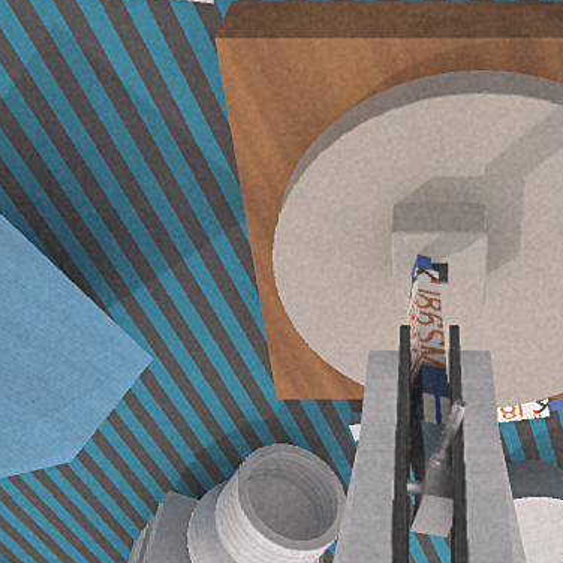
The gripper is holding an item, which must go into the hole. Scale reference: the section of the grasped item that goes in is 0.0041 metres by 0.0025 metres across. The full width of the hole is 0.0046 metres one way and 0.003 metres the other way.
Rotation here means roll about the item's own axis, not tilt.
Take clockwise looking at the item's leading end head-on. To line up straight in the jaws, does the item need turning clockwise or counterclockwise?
clockwise
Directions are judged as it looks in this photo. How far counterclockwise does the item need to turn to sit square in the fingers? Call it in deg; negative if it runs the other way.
+16
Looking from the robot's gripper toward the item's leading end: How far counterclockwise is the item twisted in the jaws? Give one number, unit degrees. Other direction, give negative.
-16
